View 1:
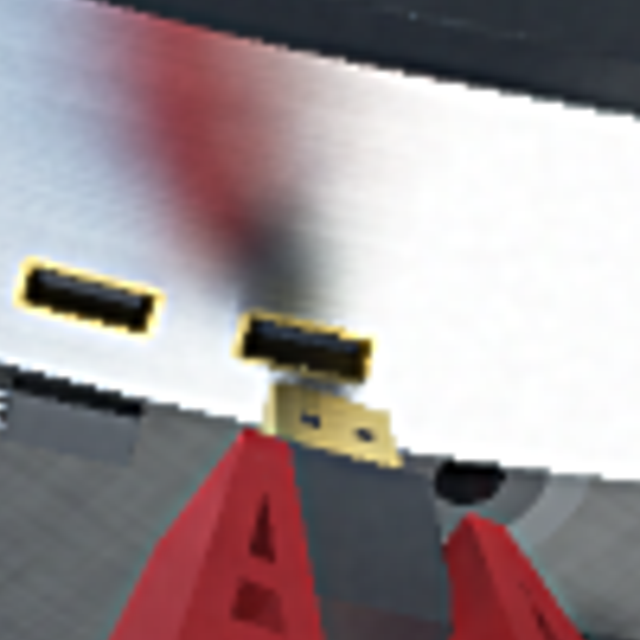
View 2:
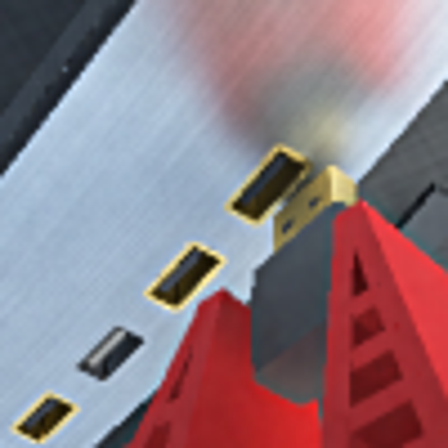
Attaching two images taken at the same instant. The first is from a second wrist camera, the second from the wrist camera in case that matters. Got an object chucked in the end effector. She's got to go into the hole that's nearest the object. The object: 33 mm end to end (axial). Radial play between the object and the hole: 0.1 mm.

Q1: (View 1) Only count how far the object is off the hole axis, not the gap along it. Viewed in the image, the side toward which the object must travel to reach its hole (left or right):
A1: Left
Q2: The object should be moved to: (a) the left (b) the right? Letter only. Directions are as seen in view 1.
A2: a
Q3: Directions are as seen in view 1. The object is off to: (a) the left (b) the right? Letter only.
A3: b
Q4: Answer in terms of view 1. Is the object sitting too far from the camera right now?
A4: Yes
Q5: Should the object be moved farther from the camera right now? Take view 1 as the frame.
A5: No
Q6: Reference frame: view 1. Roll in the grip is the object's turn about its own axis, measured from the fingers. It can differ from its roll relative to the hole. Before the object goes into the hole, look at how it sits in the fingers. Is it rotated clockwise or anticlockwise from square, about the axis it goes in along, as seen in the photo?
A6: It's rotated anticlockwise from square.
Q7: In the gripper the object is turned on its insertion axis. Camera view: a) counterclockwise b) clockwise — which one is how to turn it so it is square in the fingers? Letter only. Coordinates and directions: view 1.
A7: b
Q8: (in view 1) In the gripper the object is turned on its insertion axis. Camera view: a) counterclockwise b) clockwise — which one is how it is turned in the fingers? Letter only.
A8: a
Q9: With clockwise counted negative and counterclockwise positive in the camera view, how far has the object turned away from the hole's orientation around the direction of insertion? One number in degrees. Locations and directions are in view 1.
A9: -6°
